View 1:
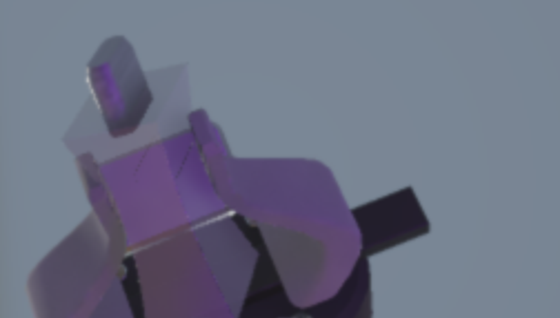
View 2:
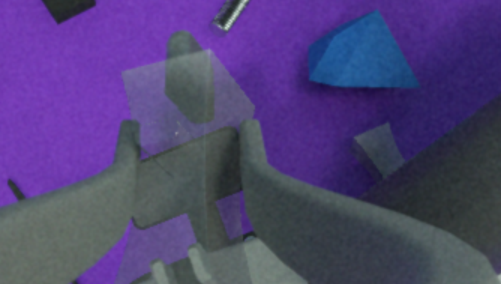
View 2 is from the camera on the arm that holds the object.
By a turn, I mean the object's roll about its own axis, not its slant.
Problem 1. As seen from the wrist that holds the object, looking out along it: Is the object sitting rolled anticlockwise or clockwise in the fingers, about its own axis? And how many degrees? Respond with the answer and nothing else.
Anticlockwise, 25°
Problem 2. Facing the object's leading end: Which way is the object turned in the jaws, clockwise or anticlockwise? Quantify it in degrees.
Clockwise, 25°
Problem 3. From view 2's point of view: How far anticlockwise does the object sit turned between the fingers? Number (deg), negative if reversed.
25
